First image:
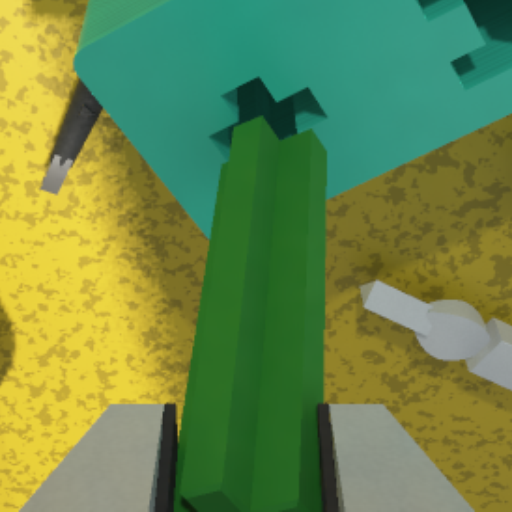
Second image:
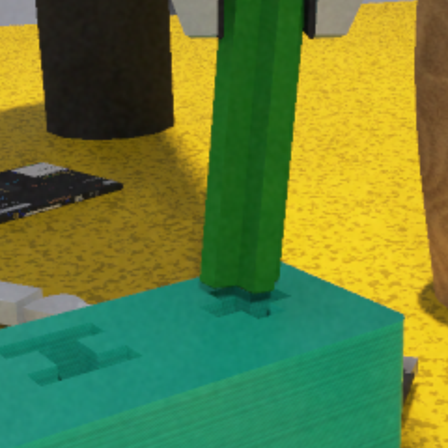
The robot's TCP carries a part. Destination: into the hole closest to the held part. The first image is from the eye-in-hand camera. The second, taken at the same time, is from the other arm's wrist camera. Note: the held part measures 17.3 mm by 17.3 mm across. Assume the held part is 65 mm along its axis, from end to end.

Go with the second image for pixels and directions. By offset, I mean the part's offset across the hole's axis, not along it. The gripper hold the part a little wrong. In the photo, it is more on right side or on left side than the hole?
Left side
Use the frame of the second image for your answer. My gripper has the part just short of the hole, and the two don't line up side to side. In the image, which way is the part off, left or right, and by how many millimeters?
Left, 1.1 mm
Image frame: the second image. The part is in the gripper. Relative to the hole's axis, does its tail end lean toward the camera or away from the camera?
Away
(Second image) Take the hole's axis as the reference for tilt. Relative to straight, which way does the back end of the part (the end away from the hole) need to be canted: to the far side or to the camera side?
Camera side
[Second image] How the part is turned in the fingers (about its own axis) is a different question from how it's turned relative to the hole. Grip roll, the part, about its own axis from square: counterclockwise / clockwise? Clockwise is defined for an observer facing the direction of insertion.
Counterclockwise
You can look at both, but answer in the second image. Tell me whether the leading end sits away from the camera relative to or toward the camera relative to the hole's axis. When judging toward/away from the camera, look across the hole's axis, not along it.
Away
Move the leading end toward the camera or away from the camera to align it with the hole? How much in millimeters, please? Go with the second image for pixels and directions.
Toward, 3.7 mm
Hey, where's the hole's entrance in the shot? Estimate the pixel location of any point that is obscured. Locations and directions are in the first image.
[268, 127]
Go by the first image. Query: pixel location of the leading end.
[273, 155]
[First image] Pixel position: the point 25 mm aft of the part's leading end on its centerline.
[264, 265]
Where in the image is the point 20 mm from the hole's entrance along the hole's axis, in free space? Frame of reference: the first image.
[275, 201]
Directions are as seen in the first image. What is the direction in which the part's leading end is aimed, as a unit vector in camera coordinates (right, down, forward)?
[0.08, -0.56, 0.82]
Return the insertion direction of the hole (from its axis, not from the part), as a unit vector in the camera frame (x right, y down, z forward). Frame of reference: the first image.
[-0.04, -0.50, 0.86]
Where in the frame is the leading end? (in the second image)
[239, 282]
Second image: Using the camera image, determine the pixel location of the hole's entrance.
[245, 301]
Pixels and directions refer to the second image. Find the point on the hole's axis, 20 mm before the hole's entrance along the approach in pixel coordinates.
[243, 212]
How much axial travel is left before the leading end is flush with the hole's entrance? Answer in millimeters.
3.0 mm
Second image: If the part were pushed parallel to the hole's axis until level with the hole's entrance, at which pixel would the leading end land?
[240, 295]
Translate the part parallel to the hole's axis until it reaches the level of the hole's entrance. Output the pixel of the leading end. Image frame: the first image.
[272, 145]
